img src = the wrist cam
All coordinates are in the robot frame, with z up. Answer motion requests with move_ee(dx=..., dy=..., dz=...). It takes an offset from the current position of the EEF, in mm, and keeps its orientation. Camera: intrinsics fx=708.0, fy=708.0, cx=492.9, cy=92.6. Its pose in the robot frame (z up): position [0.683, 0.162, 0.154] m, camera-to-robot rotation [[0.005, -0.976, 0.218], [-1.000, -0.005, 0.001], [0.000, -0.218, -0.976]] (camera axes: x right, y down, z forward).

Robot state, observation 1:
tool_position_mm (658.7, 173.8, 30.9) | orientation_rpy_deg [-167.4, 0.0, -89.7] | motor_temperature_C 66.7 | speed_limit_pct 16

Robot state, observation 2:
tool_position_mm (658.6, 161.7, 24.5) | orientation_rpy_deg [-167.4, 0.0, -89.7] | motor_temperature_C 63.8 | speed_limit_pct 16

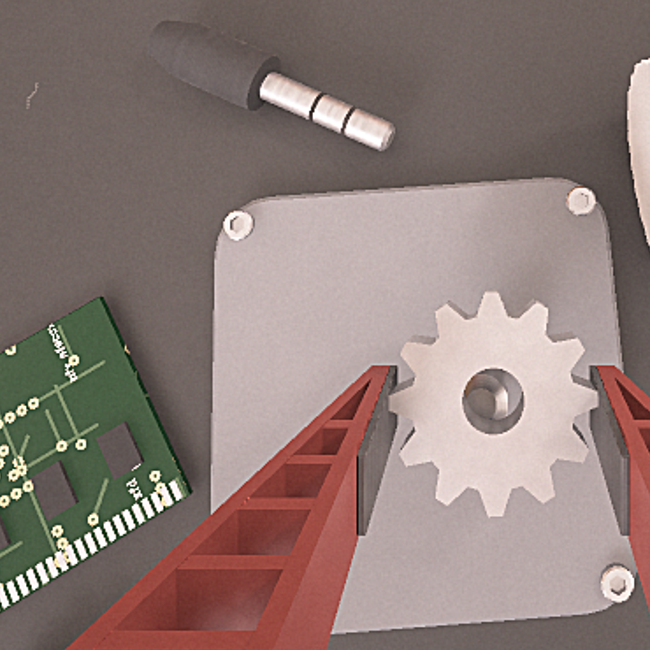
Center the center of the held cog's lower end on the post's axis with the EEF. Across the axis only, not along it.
move_ee(dx=-2.6, dy=2.1, dz=0.0)
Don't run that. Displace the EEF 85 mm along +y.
move_ee(dx=0.0, dy=85.0, dz=0.0)
